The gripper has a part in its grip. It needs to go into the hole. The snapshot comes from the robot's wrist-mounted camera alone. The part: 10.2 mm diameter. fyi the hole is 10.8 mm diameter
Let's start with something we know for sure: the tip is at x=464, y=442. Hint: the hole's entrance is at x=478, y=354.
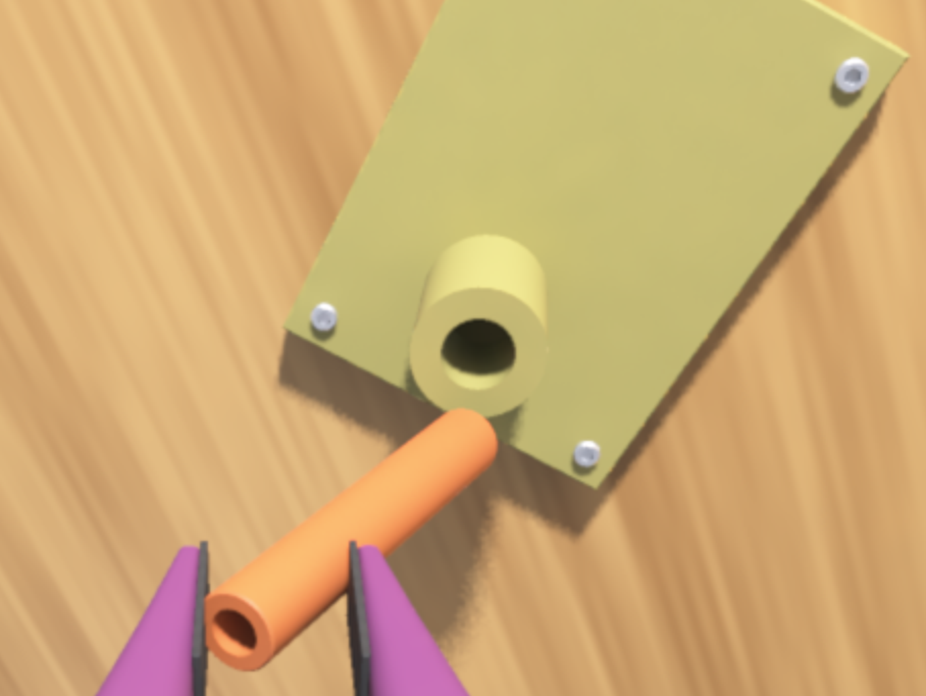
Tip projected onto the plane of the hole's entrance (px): x=465, y=432

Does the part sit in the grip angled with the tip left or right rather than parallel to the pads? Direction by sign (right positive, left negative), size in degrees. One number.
31
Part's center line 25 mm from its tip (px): x=389, y=504

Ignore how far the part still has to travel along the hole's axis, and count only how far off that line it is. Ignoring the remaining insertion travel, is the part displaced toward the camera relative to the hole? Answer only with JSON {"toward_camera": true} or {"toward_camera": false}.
{"toward_camera": false}

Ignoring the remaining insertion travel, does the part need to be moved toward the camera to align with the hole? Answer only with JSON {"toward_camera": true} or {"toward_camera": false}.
{"toward_camera": true}

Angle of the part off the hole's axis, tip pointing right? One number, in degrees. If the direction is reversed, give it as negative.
21

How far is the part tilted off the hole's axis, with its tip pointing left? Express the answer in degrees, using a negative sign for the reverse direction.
-21
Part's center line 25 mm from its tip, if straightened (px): x=455, y=522
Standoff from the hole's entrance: 3 mm
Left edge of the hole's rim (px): x=440, y=351
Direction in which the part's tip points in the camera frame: [0.52, -0.44, 0.73]

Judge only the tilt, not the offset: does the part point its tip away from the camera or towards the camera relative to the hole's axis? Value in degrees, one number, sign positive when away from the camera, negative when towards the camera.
2

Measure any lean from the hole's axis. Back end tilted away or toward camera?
toward
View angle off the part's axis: 31 degrees
